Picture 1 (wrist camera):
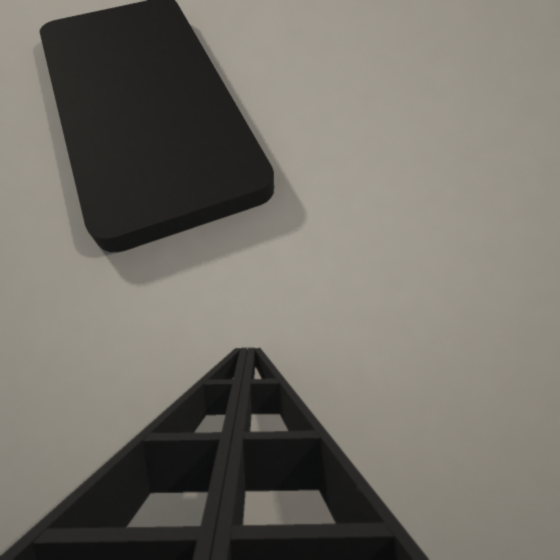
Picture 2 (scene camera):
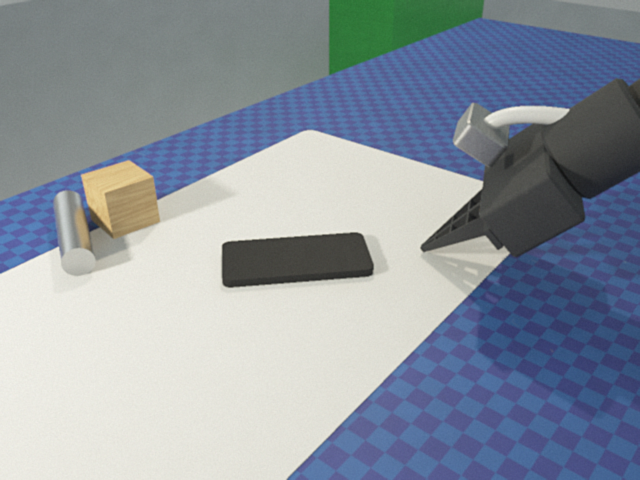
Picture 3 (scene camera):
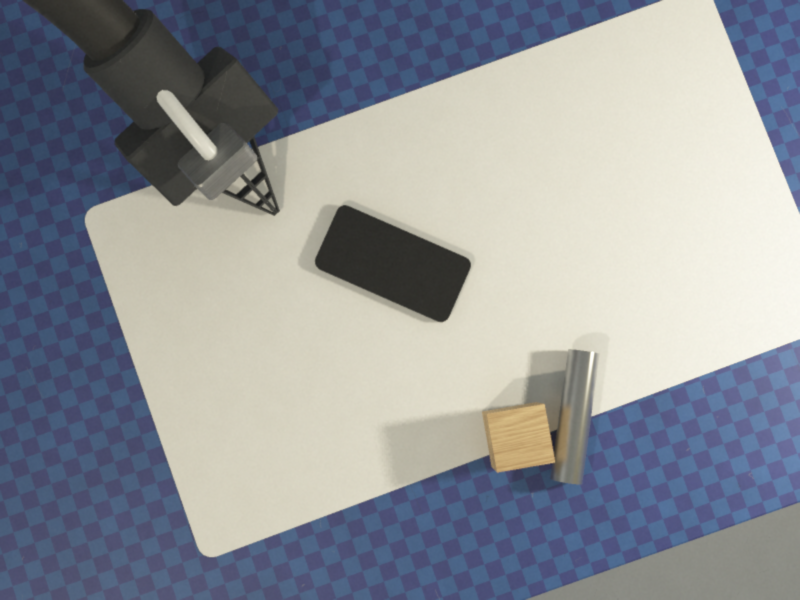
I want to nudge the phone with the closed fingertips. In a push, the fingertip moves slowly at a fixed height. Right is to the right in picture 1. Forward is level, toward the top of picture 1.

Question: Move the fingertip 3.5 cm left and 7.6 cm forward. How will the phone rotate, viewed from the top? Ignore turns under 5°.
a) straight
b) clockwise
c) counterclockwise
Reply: a

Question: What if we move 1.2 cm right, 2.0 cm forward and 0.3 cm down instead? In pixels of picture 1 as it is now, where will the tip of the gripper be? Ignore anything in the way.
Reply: (288, 297)
